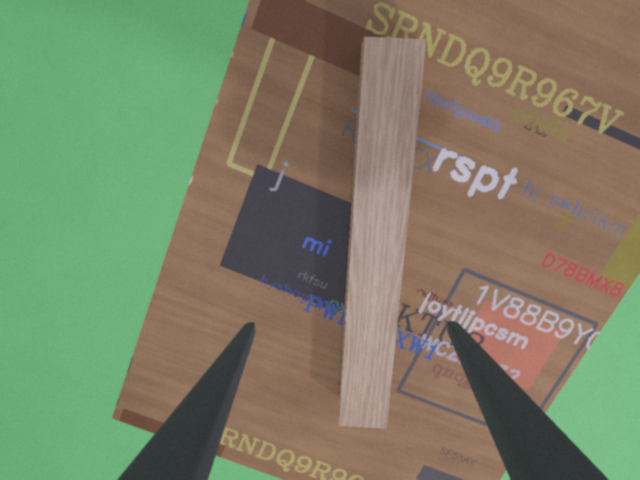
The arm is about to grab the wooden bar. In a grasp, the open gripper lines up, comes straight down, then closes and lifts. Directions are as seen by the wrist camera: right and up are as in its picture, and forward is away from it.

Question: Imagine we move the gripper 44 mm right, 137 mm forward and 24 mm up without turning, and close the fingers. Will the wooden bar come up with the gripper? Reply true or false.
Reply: false
